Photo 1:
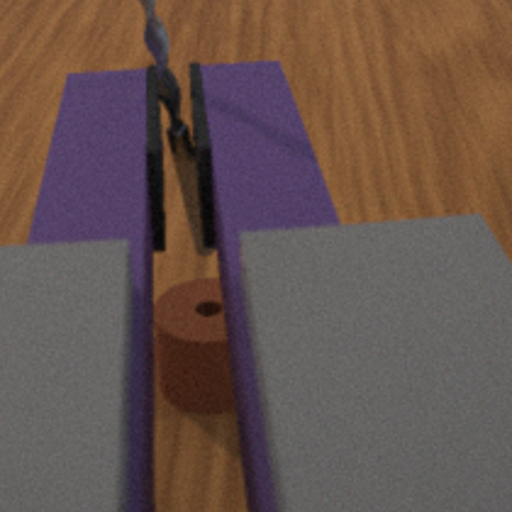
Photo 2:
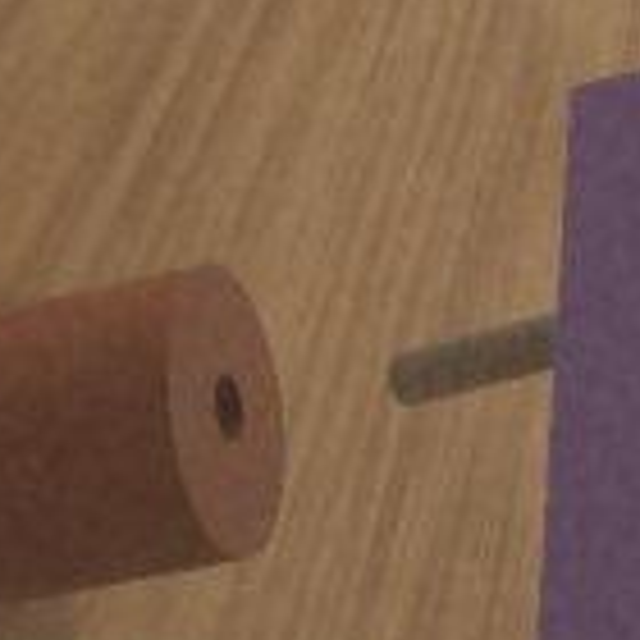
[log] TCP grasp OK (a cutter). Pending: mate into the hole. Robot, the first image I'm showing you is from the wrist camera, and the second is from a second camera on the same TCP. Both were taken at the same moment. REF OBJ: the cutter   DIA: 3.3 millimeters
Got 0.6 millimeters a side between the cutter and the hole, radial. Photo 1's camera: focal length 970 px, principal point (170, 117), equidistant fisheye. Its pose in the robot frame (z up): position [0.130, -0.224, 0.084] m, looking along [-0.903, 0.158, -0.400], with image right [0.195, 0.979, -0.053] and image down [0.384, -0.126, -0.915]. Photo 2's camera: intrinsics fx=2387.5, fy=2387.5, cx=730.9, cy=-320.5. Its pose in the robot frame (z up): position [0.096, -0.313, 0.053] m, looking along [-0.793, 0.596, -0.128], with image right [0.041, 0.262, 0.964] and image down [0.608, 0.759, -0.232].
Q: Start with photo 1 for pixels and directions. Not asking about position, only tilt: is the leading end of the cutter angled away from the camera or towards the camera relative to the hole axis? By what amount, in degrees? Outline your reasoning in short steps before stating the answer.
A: If it were straight, the cutter would be seen about 58° from end-on
It's seen about 52° from end-on
Its back end leans 58 - 52 = 6° towards the camera, so its leading end points away from the camera
Answer: Away, 6°
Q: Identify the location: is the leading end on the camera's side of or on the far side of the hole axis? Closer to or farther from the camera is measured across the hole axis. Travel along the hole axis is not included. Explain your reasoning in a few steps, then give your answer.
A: Photo 1: leading end at (206, 251), hole at (208, 308)
Photo 2: leading end at (399, 380), hole at (229, 408)
Let g be the gap along the axis, d the offset away from photo 1's camera, and s the offset to the right in photo 1
s ≈ 0.0 mm
In photo 1 it looks 8.9 mm out along the axis: 0.82 g + 0.57 d = 8.9
In photo 2 it looks 0.4 mm across the axis (down is positive): -0.64 d + 0.77 s = 0.4
Solving: g = 11.3 mm, d = -0.6 mm
Answer: Camera's side
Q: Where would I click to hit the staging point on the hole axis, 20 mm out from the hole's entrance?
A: (204, 200)
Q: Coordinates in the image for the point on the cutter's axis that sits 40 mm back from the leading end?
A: (151, 19)
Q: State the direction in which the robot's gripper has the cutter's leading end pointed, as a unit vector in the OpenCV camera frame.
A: [0.20, 0.85, 0.49]
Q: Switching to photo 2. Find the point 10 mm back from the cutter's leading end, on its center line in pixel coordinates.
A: (542, 343)
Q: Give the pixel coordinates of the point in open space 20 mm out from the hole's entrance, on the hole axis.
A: (534, 345)
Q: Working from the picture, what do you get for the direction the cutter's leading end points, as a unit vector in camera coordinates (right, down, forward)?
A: [-0.91, 0.31, 0.29]
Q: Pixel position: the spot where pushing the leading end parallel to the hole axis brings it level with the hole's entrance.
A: (227, 416)
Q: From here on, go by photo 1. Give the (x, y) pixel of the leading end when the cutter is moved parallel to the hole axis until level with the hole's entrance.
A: (208, 310)
